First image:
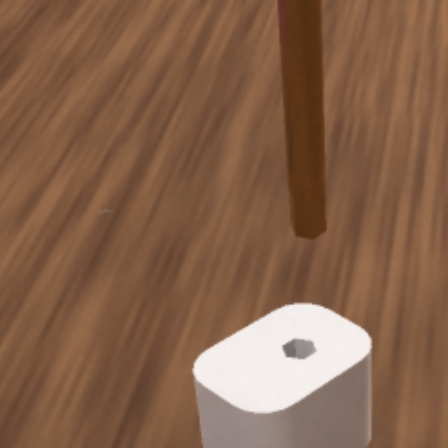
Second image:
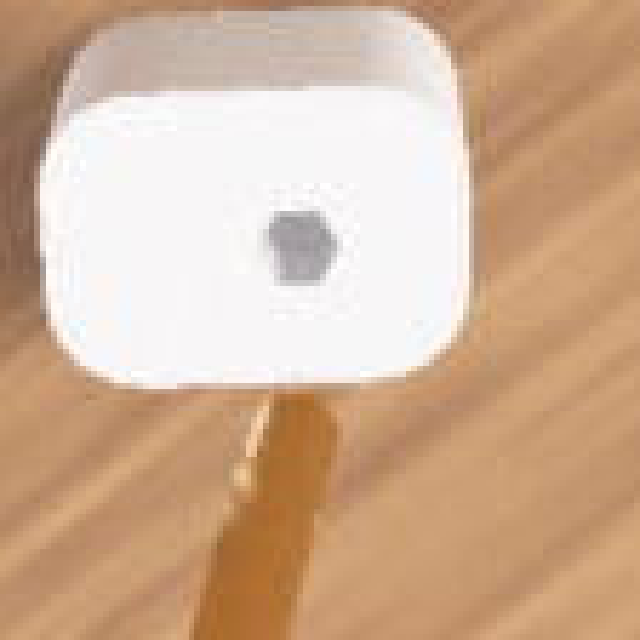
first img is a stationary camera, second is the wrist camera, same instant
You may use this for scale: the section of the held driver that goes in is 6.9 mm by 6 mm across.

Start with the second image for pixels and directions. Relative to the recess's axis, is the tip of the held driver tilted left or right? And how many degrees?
Right, 7.0°
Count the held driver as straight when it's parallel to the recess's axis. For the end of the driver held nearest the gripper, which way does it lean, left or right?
left
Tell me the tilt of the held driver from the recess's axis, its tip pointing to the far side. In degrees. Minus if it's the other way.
-7.9
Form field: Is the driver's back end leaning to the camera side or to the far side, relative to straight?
The back end leans 7.9° to the far side.
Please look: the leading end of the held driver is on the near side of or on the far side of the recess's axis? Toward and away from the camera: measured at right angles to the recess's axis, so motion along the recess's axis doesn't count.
Far side
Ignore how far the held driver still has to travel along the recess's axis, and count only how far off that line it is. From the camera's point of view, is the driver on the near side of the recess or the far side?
The far side.
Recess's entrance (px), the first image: (299, 348)
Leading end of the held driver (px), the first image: (308, 229)
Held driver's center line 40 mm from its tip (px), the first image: (301, 39)
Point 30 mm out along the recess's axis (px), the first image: (293, 223)
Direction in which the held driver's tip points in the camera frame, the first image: [-0.04, 0.60, 0.80]
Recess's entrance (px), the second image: (298, 247)
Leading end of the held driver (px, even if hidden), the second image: (297, 424)
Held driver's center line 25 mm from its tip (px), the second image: (250, 597)
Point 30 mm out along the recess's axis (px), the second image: (294, 374)
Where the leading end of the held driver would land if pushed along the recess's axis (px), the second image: (300, 293)
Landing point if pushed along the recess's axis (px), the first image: (313, 356)
